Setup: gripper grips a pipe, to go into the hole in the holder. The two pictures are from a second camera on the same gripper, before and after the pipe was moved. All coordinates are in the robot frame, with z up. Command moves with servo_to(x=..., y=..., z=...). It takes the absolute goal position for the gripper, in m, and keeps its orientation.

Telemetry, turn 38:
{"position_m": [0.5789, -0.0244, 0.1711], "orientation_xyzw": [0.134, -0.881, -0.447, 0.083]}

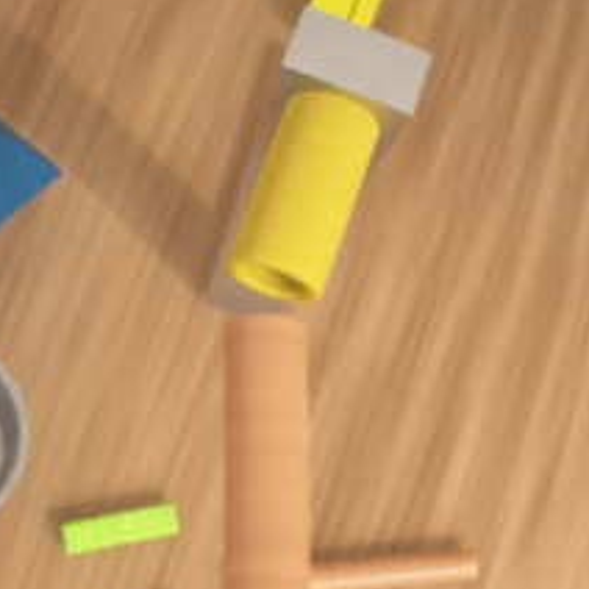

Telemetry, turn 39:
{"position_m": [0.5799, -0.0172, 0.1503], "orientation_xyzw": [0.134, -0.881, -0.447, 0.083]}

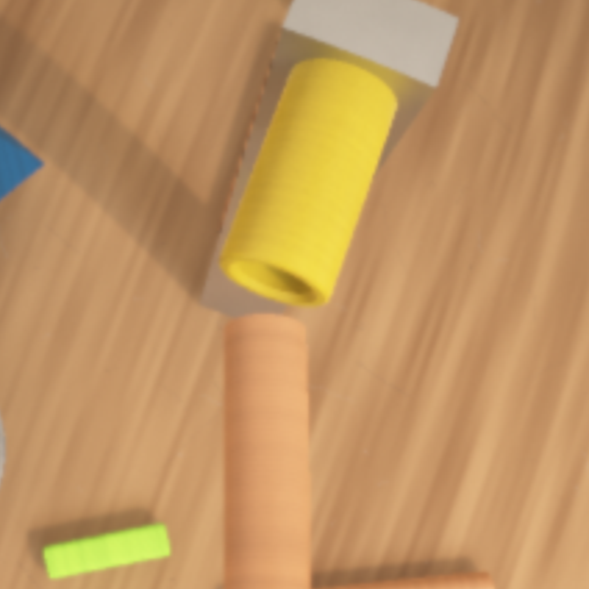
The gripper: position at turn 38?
[0.5789, -0.0244, 0.1711]
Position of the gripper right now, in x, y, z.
[0.5799, -0.0172, 0.1503]
